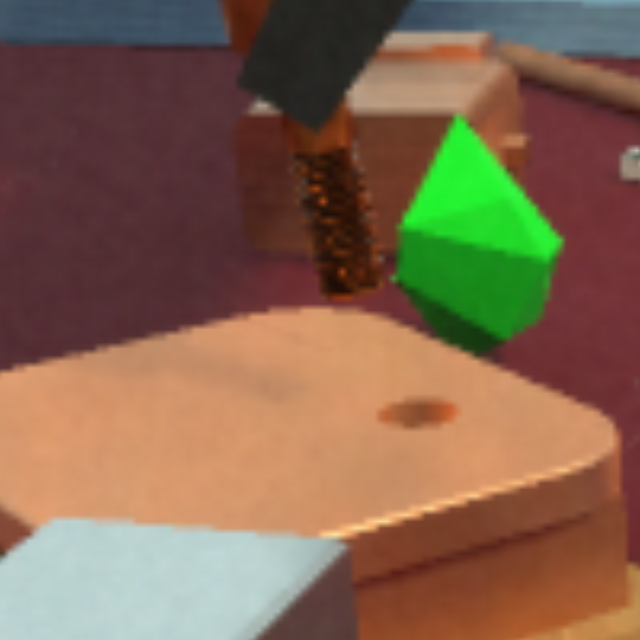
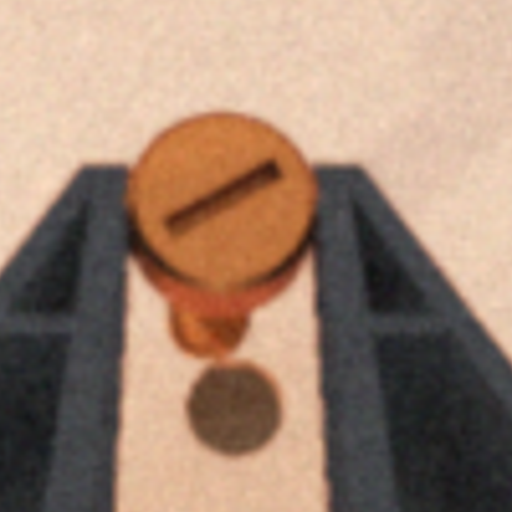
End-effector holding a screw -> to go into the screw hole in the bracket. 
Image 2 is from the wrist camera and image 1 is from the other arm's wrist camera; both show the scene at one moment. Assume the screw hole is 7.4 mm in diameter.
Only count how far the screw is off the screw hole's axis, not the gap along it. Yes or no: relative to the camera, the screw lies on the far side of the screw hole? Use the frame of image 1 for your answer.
No
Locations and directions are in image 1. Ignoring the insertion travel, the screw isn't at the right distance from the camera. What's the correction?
Move it farther from the camera.
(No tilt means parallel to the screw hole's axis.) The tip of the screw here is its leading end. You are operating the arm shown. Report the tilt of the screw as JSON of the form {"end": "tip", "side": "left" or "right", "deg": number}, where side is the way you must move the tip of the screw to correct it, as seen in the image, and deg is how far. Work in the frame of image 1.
{"end": "tip", "side": "left", "deg": 7}
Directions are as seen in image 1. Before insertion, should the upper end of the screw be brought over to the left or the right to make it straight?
right
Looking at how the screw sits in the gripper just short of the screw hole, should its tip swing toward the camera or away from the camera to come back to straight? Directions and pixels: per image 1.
Its tip should swing 3° away from the camera.
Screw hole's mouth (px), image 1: (418, 413)
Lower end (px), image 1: (353, 291)
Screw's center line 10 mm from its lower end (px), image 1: (328, 175)
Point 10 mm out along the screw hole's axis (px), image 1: (409, 303)
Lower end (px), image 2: (207, 321)
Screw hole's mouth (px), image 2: (234, 407)
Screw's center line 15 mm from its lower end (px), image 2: (215, 258)
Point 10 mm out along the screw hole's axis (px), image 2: (236, 390)
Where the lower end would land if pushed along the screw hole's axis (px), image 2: (207, 345)
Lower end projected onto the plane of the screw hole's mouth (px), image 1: (365, 422)
